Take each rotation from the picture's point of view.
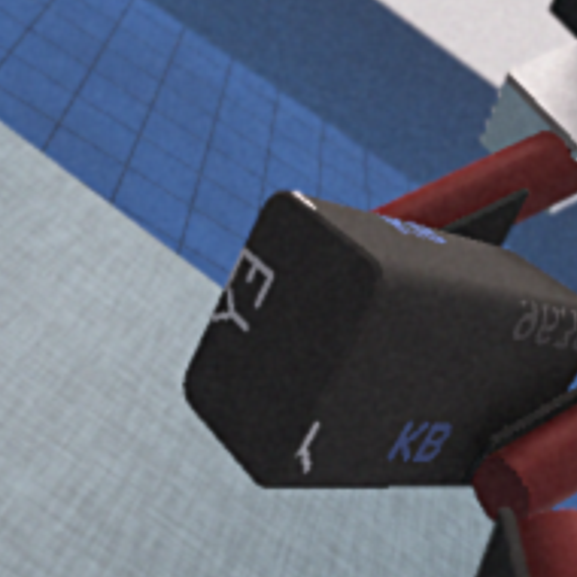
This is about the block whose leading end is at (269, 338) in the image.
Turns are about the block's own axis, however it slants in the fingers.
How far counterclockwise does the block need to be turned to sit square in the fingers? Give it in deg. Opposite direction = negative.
-17
